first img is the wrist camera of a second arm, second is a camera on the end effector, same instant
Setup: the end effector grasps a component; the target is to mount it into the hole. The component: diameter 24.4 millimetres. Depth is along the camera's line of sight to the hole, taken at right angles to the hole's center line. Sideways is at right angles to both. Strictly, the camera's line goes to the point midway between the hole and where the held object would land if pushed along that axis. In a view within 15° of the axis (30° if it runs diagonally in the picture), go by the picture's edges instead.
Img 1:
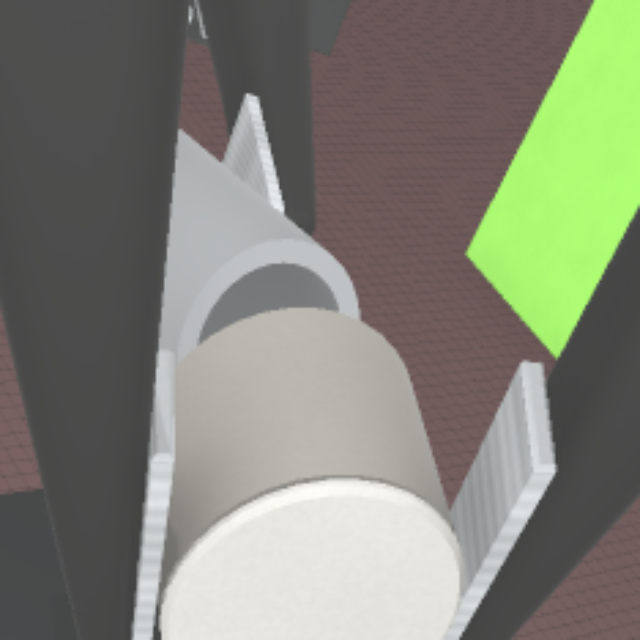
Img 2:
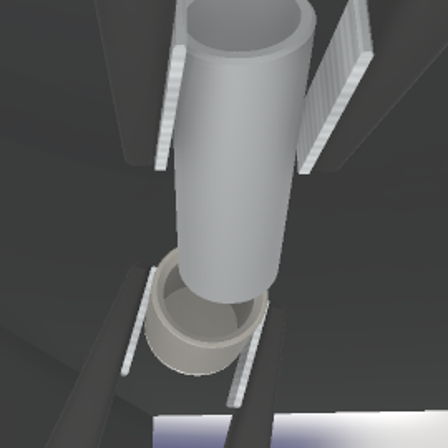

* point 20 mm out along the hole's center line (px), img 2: [222, 260]

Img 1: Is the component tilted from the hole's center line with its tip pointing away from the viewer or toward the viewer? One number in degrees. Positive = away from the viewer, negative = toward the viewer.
-8

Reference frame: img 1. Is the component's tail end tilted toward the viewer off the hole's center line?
no
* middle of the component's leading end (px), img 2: [228, 263]
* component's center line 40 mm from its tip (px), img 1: [175, 250]
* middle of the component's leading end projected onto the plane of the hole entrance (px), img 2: [215, 291]

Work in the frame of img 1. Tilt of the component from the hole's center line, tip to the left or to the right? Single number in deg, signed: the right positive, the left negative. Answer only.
15

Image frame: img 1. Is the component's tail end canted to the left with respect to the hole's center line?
yes
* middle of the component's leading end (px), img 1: [268, 351]

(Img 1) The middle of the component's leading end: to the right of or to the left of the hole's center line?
right
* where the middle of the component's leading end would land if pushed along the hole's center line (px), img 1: [288, 445]
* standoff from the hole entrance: 18.2 mm
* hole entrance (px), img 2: [209, 291]

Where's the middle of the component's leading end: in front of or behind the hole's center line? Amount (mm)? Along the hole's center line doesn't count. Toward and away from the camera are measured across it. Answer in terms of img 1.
behind, 1.0 mm

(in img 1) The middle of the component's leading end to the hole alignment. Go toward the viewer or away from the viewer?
toward
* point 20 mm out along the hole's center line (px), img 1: [255, 339]
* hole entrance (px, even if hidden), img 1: [276, 442]

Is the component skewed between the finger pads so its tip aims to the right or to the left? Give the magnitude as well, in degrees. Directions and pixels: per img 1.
right, 8°
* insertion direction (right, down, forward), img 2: [-0.03, 0.30, 0.95]

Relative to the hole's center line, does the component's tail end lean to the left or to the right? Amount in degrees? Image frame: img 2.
left, 13°
